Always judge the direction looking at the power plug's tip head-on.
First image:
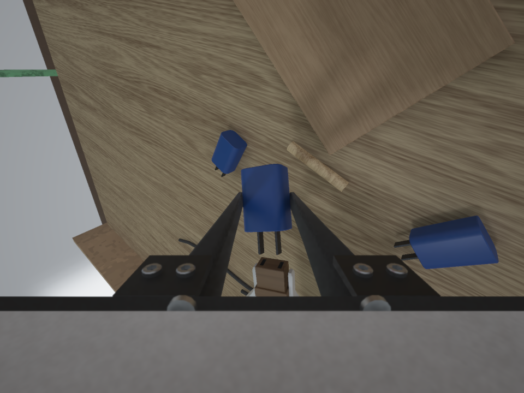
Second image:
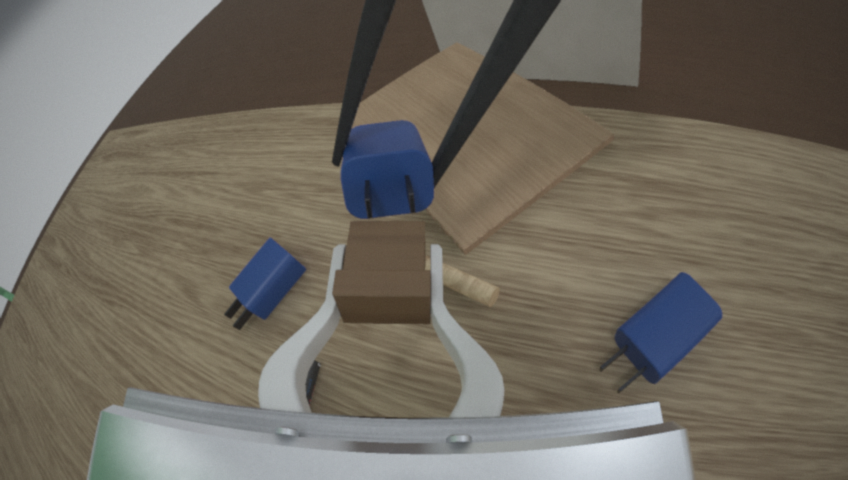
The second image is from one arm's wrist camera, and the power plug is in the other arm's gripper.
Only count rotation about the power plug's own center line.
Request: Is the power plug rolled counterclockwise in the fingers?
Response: Yes
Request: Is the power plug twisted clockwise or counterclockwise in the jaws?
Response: Counterclockwise
